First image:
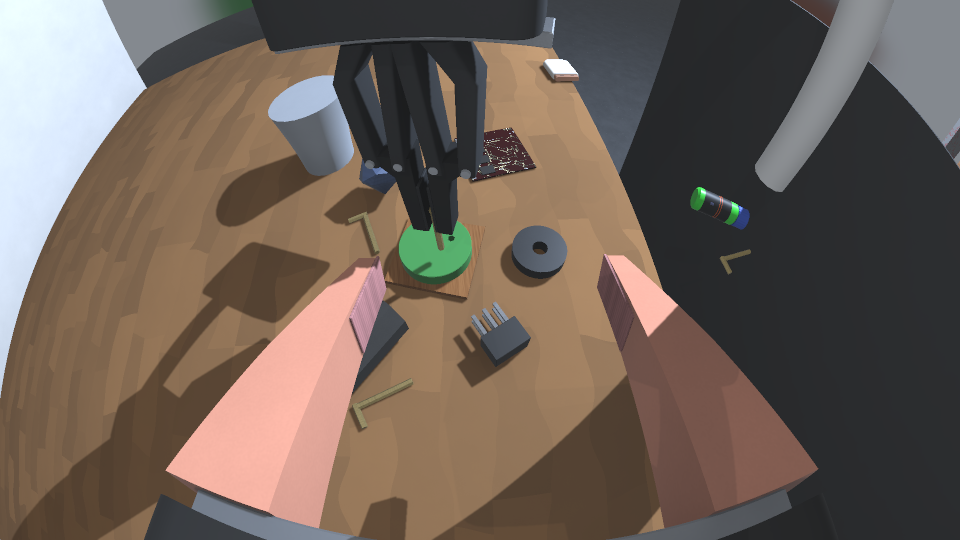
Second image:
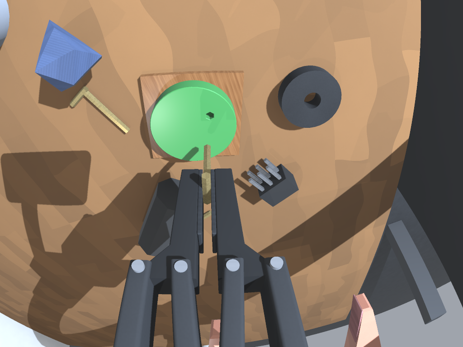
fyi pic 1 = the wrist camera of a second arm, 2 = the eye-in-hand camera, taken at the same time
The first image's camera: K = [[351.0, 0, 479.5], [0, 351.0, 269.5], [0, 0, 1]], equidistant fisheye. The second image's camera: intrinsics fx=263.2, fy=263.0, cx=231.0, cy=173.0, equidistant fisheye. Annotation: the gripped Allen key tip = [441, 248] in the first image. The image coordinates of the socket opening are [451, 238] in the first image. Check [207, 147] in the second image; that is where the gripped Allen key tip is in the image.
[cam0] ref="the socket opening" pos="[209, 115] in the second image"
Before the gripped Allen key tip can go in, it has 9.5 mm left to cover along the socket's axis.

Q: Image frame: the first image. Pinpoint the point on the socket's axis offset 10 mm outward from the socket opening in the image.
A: [450, 229]
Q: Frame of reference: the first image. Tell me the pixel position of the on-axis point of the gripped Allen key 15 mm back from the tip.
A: [438, 235]
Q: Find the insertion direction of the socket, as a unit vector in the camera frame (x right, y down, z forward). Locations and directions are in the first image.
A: [0.00, 0.50, 0.87]
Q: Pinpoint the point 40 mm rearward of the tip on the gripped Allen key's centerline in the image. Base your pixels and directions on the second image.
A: [207, 197]
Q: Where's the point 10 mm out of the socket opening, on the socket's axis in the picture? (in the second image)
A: [210, 124]
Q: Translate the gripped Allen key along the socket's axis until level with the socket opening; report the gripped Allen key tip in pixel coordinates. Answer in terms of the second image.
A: [207, 138]
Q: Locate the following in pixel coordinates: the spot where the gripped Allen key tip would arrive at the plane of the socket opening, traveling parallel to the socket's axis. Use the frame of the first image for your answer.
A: [442, 255]
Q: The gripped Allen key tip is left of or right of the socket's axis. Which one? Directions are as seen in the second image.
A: left
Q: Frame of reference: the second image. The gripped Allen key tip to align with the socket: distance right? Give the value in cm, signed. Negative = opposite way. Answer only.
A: +0.21
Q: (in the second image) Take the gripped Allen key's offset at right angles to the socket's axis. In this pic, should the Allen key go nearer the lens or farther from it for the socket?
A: Nearer
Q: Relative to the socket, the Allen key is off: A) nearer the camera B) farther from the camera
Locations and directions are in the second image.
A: B
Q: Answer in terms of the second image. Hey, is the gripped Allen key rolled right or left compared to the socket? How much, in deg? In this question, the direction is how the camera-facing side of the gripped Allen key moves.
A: Hard to tell from this view: probably between 24° left and 11° right. A closer look or another angle would help.
